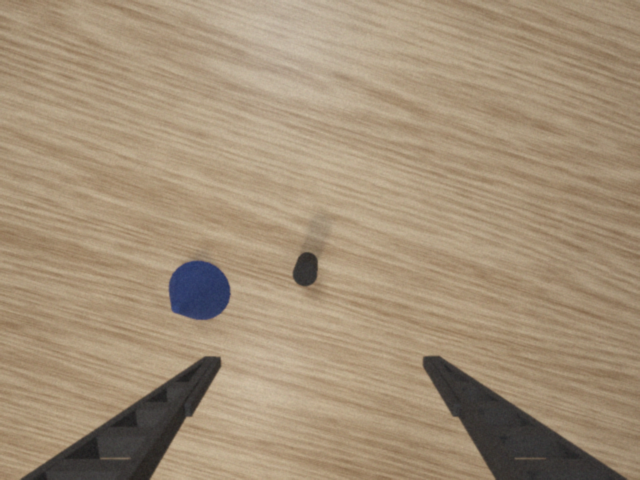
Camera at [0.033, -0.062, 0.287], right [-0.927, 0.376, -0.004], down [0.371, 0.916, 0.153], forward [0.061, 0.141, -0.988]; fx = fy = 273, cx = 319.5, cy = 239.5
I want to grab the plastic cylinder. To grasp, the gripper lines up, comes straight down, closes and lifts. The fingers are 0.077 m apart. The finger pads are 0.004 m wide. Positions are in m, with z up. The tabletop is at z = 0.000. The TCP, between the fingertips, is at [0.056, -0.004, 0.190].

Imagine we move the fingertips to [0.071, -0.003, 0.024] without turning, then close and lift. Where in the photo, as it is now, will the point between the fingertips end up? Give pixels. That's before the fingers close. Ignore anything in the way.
[307, 267]

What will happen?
It's held firmly, and lifts cleanly.
